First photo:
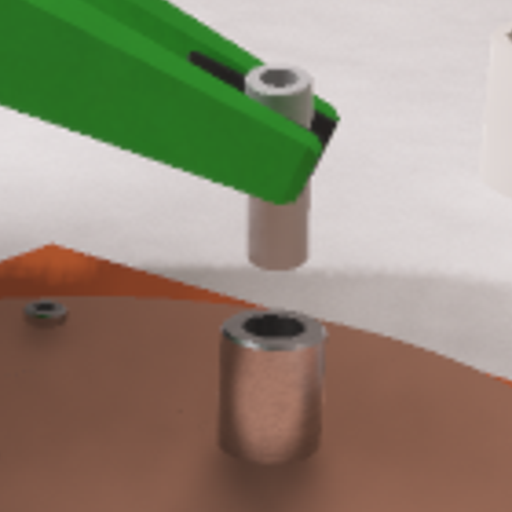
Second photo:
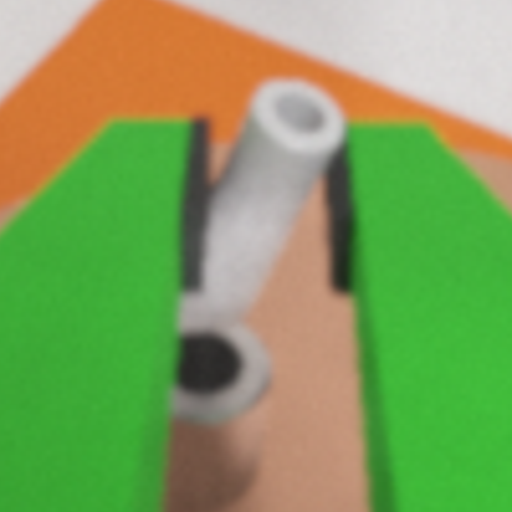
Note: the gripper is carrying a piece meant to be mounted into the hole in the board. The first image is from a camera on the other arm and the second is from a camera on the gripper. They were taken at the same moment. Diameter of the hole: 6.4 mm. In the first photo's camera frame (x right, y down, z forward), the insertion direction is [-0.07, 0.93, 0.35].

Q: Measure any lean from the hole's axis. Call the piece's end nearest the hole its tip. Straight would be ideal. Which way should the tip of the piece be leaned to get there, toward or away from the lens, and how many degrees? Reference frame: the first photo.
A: Toward the lens, 14°
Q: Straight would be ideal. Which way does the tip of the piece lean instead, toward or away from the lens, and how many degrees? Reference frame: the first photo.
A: Away from the lens, 14°
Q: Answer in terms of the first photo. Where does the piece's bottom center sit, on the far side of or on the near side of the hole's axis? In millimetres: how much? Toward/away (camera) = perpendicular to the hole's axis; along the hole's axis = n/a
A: 0.0 mm
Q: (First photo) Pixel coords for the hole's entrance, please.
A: [274, 326]
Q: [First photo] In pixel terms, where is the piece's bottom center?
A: [277, 253]
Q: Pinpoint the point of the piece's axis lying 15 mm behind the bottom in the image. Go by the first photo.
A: [278, 119]
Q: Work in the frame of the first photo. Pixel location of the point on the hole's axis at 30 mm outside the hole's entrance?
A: [288, 30]
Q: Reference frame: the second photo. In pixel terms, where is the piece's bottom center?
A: [208, 296]
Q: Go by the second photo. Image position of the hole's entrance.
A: [202, 362]
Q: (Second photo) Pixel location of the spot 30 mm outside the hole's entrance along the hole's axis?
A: [230, 67]
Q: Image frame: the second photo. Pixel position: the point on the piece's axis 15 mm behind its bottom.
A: [277, 158]
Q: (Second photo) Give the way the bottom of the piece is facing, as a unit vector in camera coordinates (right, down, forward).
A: [-0.32, 0.65, 0.69]
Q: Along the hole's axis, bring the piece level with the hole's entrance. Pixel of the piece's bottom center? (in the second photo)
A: [202, 362]
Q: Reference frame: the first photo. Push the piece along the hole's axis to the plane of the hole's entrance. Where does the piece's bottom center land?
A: [274, 326]
